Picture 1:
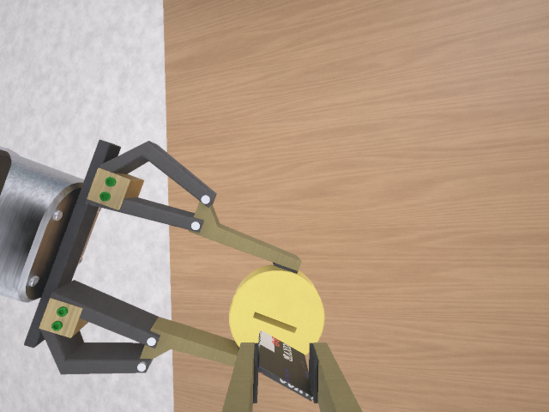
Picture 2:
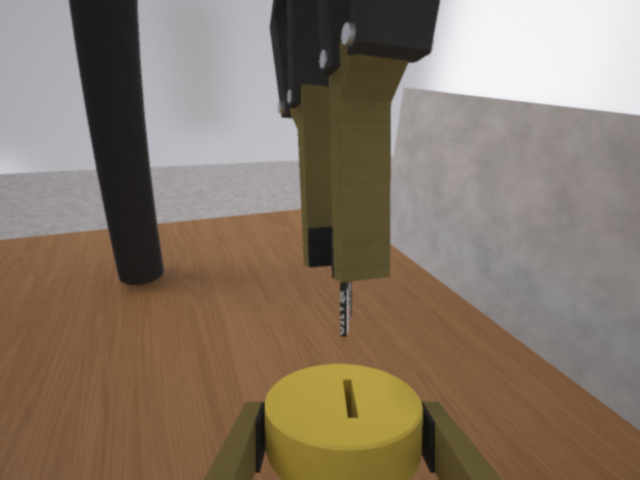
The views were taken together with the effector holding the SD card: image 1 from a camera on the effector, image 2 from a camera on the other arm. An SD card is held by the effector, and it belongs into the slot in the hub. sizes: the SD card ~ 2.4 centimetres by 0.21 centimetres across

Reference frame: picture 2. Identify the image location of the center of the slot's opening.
[349, 396]
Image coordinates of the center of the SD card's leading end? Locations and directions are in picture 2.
[346, 324]
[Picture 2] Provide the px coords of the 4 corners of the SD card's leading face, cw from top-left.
[346, 314], [351, 314], [346, 337], [340, 336]
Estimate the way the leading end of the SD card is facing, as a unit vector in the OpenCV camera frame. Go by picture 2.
[0.01, 1.00, 0.09]
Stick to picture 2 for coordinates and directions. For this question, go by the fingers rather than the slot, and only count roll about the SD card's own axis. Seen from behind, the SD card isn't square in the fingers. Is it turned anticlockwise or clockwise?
clockwise
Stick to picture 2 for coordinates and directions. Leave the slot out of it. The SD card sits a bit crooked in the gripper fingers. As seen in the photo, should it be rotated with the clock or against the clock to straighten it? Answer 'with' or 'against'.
against
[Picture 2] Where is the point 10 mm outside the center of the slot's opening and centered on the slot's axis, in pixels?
[350, 369]
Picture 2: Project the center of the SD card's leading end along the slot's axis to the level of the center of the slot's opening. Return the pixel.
[346, 392]
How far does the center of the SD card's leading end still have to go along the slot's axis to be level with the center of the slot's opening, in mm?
24.9 mm
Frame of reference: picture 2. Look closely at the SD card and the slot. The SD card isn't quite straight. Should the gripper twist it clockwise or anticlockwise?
anticlockwise
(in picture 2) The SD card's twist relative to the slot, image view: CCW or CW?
CW
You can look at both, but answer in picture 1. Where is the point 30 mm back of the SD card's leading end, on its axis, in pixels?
[285, 380]
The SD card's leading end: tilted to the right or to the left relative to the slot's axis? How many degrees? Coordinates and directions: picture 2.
Right, 1°
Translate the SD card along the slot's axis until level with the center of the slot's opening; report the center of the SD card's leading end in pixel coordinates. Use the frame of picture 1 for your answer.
[280, 322]
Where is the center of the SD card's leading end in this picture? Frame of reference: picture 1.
[281, 343]
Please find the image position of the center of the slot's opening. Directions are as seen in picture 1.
[274, 322]
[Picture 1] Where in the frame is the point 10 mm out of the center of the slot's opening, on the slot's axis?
[275, 330]
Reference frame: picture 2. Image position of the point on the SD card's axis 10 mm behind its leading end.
[346, 296]
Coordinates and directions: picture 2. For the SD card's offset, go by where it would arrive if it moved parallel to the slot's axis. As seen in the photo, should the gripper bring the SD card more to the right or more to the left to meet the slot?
It should bring it more to the right.
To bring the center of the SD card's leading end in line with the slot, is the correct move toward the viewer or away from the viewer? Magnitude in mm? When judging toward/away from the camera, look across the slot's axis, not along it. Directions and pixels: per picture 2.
Toward, 2.7 mm
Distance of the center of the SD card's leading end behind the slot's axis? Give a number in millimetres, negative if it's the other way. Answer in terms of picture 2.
2.7
